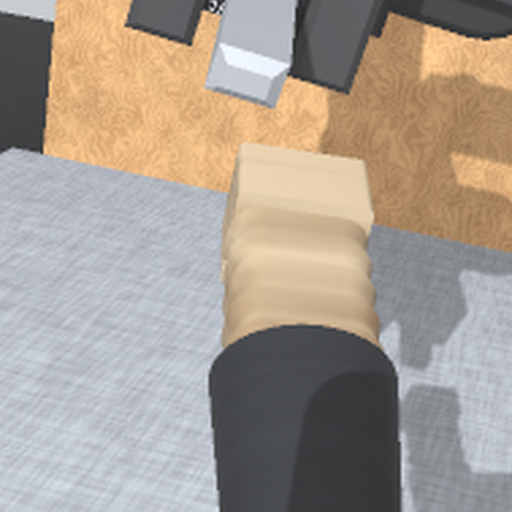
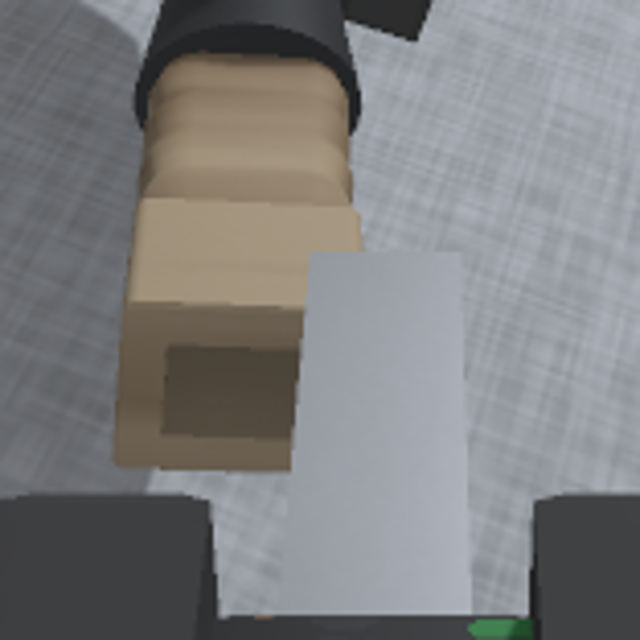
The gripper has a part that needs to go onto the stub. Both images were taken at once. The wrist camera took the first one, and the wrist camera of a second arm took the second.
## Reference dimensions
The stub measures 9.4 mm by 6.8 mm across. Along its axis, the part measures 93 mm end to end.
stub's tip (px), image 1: (246, 82)
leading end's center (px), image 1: (293, 194)
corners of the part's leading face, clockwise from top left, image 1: (239, 139), (367, 159), (343, 245), (220, 229)
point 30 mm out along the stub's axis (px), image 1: (225, 213)
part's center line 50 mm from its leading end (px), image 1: (311, 500)
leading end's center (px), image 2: (238, 393)
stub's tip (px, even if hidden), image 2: (386, 277)
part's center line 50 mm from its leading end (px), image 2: (251, 12)
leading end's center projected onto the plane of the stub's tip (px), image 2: (234, 427)
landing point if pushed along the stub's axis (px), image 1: (294, 181)
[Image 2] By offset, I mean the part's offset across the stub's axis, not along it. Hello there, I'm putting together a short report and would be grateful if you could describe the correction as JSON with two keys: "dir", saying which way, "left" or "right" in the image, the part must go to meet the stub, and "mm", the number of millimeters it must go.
{"dir": "right", "mm": 9.0}
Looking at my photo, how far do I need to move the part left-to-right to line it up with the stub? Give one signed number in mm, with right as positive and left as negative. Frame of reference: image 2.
+9.0 mm
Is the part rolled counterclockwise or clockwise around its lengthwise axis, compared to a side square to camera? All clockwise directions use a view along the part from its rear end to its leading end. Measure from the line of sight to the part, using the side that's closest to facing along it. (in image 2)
counterclockwise
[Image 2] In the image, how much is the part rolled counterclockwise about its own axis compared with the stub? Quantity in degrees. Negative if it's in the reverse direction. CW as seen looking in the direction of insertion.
6
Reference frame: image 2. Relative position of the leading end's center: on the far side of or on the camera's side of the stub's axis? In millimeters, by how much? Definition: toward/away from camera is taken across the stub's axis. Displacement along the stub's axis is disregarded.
far side, 12.9 mm
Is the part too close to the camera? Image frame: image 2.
No.
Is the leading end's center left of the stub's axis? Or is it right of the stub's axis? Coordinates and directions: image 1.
right
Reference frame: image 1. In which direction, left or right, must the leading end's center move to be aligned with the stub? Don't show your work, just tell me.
left
